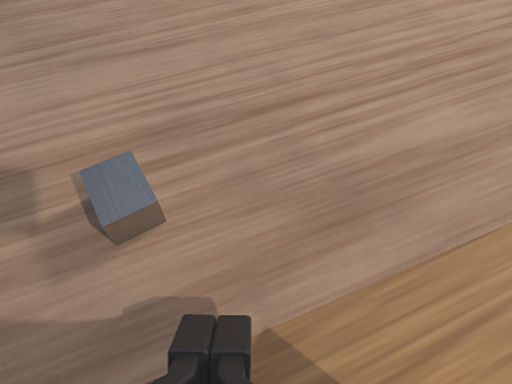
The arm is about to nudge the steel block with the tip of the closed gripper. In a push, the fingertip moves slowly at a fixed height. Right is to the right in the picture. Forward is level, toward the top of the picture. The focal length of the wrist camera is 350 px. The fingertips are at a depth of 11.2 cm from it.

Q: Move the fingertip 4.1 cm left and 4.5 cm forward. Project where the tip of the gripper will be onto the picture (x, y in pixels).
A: [118, 221]

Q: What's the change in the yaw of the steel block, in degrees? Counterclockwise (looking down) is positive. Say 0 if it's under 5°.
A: -30

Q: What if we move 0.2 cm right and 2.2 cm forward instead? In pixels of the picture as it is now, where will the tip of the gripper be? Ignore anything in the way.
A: [227, 278]
